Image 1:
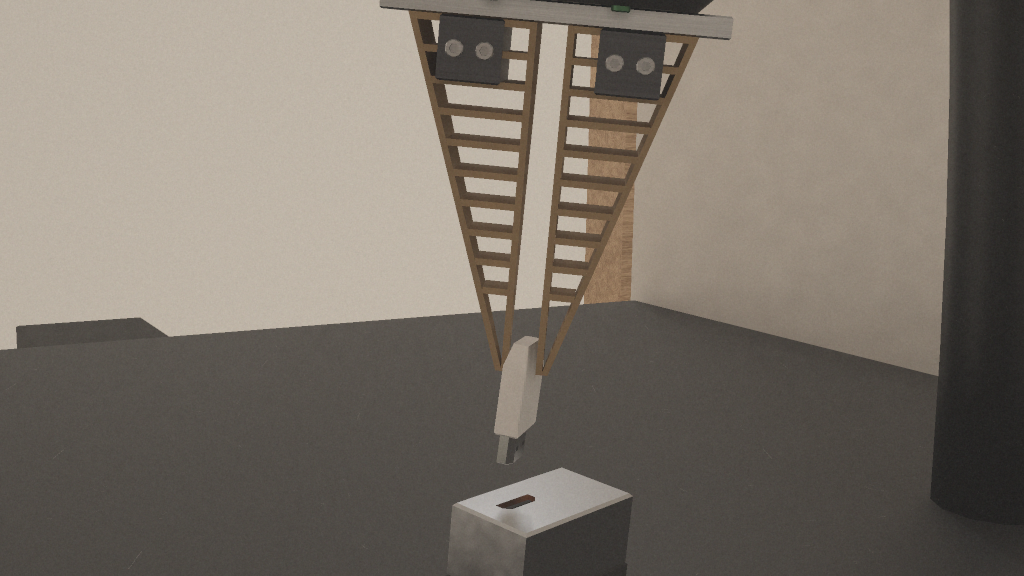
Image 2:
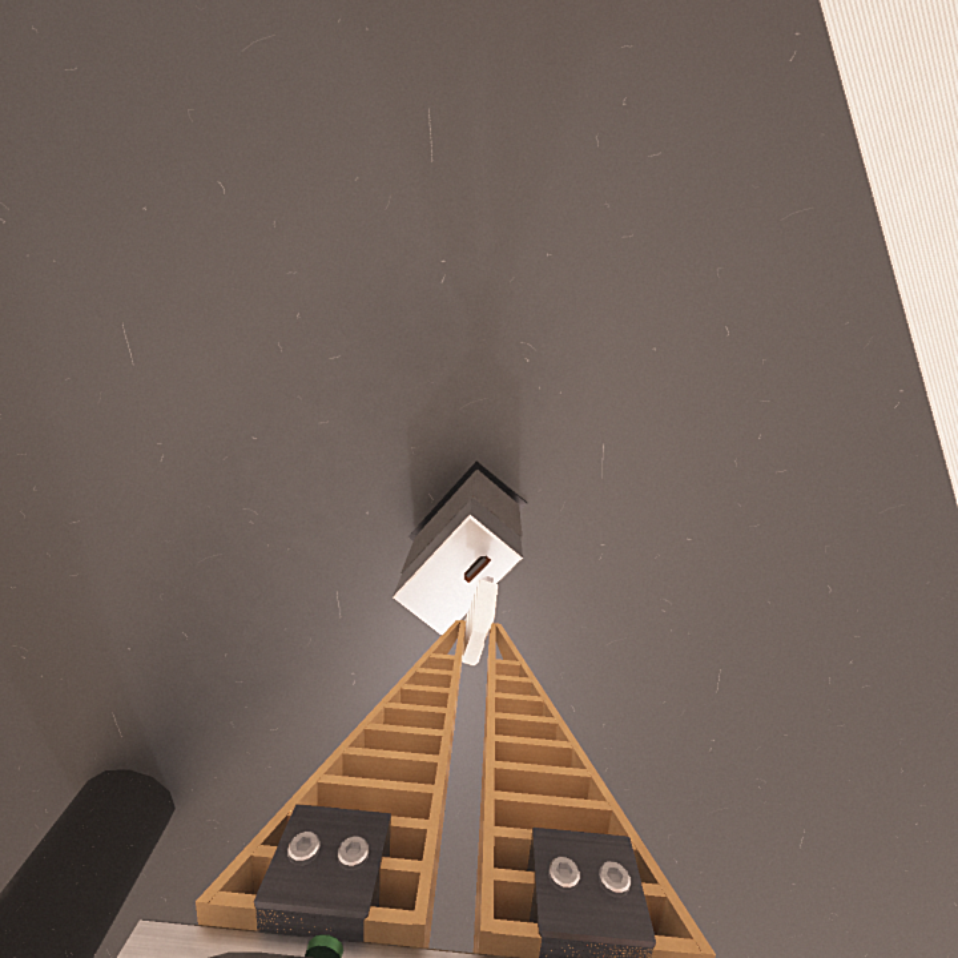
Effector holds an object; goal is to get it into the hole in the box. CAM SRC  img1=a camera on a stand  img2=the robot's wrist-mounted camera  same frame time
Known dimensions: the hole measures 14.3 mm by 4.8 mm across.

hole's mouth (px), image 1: (517, 502)
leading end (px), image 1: (510, 457)
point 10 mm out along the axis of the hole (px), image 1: (520, 469)
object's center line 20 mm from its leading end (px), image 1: (520, 392)
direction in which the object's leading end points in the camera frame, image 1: [-0.13, 0.97, 0.18]
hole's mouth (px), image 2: (476, 568)
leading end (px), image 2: (482, 591)
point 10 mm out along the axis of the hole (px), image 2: (474, 580)
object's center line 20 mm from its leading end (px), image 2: (478, 620)
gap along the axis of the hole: 12 mm
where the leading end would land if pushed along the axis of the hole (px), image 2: (483, 576)
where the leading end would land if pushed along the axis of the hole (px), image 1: (507, 496)

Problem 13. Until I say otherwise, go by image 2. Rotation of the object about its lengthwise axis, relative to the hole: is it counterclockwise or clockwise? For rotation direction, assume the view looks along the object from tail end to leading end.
counterclockwise

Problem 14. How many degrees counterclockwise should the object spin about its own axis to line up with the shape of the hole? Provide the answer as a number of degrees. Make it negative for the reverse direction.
-24.1

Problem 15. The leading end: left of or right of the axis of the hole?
right

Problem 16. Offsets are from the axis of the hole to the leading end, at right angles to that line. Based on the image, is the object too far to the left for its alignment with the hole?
No

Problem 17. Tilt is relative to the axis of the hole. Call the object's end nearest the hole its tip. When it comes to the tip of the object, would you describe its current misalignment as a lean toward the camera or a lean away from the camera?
Toward

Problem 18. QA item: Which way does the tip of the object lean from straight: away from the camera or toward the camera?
The tip leans 1.6° toward the camera.

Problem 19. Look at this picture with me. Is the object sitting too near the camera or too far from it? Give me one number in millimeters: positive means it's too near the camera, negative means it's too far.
-3 mm

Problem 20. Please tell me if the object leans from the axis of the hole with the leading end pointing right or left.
right

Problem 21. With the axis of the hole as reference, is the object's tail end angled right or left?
left

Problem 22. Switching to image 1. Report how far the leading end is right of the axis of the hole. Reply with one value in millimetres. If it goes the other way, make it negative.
-3

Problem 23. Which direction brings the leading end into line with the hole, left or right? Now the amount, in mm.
3 mm right
